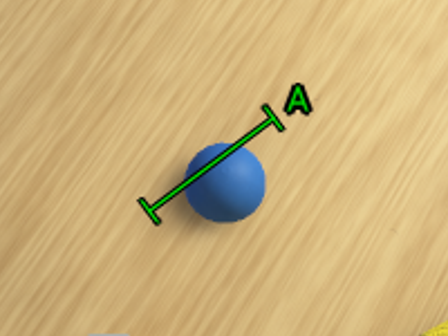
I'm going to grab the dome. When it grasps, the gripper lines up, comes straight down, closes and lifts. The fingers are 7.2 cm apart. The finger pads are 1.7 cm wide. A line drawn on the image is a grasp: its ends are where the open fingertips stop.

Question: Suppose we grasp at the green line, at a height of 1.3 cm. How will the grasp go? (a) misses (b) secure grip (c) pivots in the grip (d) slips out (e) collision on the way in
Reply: d
